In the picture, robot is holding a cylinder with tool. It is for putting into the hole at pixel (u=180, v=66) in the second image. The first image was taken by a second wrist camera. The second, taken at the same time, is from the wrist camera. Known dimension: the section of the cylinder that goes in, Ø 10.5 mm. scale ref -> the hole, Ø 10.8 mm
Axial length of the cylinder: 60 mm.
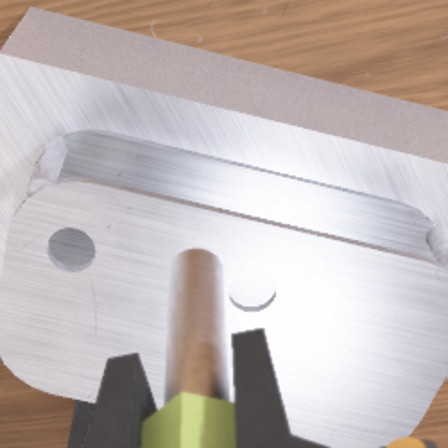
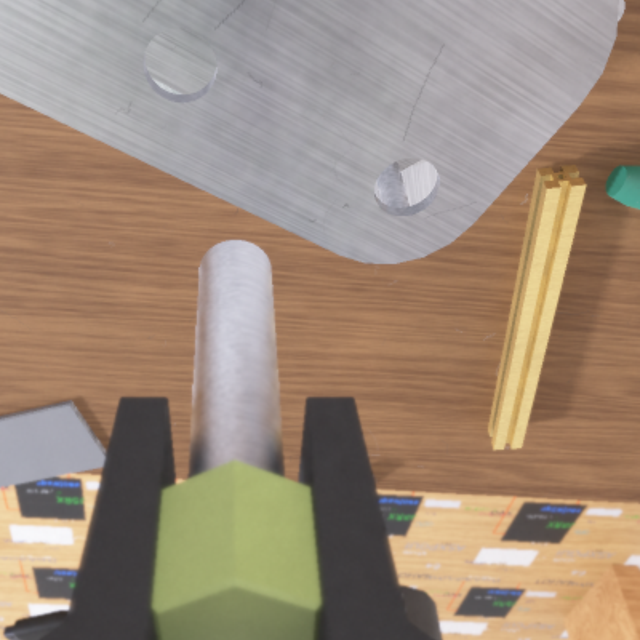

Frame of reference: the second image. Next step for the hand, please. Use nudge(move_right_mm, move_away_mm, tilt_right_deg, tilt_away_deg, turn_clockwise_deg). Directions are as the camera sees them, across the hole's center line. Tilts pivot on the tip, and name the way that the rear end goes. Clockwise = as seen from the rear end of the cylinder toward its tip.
nudge(-9.5, -19.0, 0, 4, 0)
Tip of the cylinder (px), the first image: [195, 272]
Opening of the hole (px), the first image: [252, 291]
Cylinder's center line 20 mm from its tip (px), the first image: [196, 333]
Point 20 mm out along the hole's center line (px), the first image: [256, 340]
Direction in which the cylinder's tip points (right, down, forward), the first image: [0.05, -0.66, 0.75]
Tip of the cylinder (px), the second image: [235, 271]
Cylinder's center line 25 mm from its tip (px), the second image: [236, 385]
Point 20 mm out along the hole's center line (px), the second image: [172, 135]
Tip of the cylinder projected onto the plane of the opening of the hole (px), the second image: [235, 187]
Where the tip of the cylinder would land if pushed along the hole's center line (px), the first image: [196, 221]
